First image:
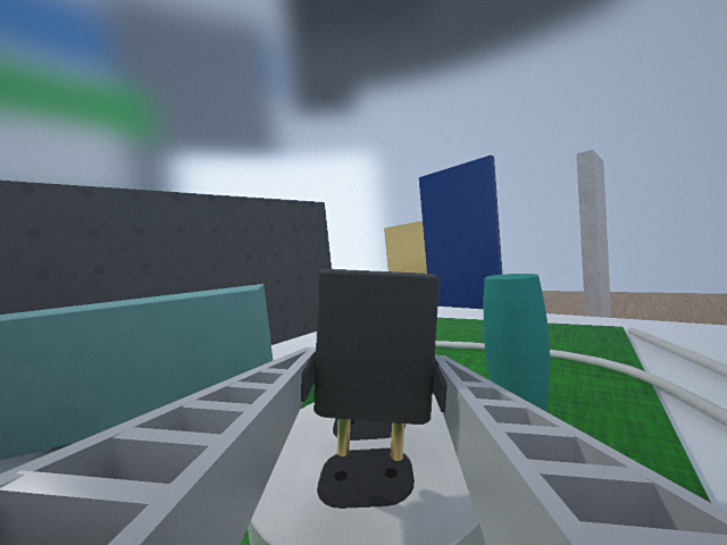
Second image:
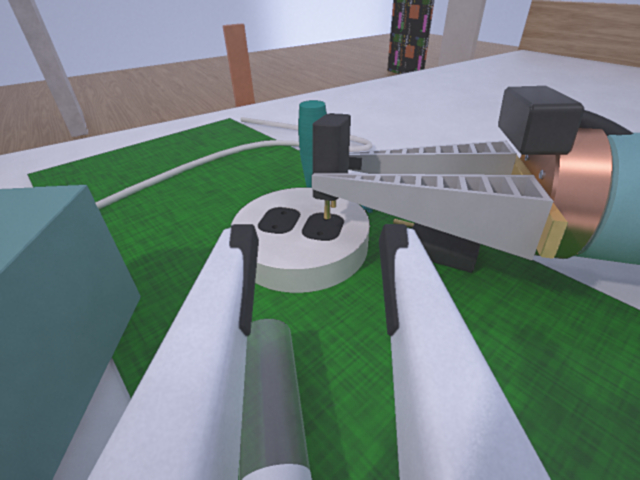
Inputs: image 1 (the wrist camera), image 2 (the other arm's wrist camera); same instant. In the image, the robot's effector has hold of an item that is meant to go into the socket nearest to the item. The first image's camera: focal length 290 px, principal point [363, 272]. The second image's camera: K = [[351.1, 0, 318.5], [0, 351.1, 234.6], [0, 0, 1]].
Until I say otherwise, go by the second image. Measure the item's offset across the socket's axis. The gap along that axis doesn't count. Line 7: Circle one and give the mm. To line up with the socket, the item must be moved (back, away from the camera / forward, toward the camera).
Forward, toward the camera, 1 mm
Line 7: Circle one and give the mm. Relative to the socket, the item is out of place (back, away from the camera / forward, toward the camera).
Back, away from the camera, 1 mm
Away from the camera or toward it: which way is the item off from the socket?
away
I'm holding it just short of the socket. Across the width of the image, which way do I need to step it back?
To the left.
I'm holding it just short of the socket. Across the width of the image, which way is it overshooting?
To the right.
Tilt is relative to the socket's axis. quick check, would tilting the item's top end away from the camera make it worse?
yes
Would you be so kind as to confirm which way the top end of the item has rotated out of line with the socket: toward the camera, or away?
Away
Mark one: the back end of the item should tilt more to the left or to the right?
left
